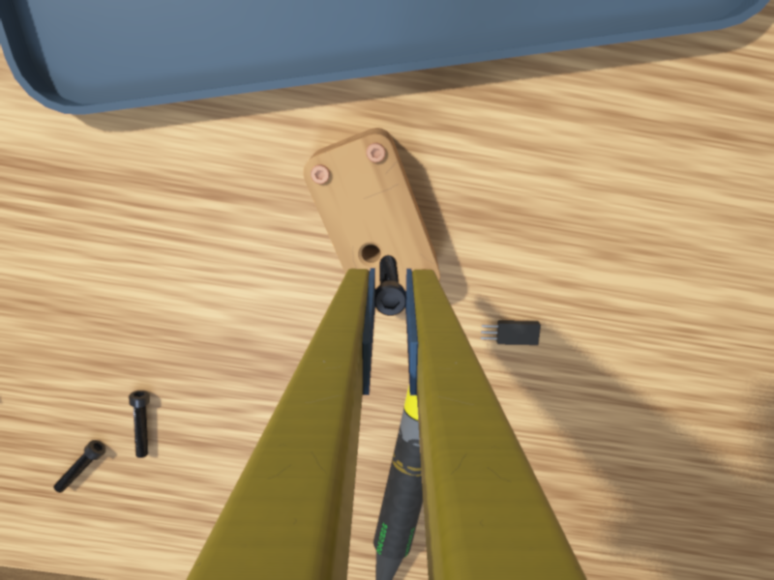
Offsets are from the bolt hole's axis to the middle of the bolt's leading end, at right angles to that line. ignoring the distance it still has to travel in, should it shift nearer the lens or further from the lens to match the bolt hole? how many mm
further from the lens, 8.4 mm
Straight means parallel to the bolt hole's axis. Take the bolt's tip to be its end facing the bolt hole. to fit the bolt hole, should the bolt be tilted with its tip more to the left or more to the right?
right
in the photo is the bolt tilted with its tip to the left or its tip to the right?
left
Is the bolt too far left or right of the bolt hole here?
right
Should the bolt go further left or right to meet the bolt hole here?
left
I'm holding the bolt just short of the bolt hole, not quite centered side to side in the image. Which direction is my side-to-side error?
Rightward.
